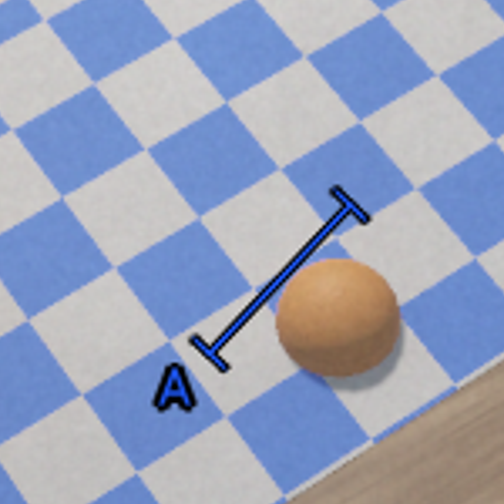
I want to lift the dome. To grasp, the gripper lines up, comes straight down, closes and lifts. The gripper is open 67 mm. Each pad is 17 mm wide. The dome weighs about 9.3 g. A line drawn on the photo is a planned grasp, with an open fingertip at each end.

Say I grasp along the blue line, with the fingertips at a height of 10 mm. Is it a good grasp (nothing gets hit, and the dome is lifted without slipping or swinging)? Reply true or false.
false
